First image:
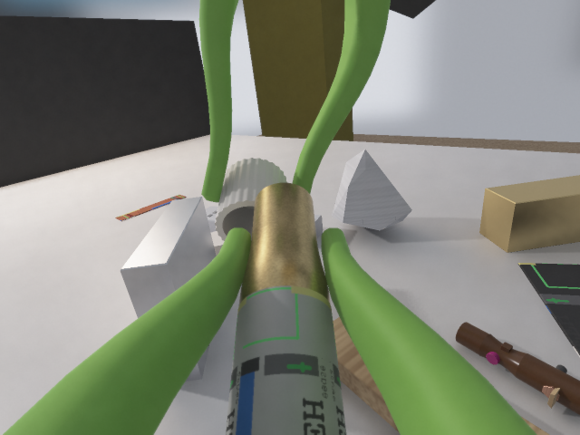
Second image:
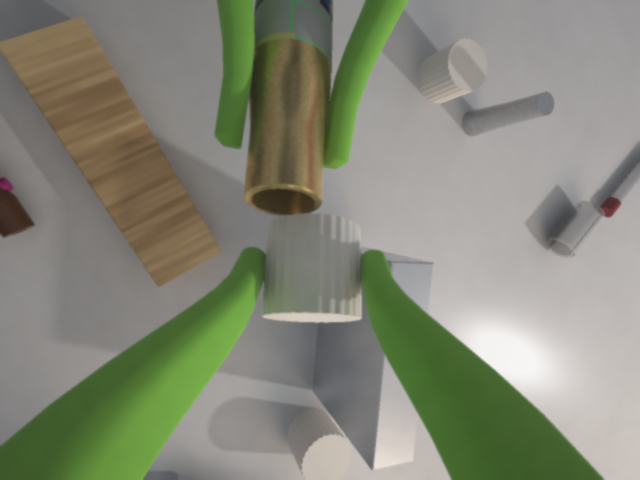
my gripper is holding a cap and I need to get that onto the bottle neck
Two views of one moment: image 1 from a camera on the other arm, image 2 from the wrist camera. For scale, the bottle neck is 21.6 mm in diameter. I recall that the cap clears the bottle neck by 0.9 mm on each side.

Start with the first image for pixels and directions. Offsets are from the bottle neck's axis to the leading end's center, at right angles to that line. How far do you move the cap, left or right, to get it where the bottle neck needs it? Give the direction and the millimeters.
11.9 mm right

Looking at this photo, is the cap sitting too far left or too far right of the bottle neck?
It's sitting too far left.

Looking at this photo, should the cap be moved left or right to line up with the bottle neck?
It should be moved right.

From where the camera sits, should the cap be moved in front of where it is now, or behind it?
in front
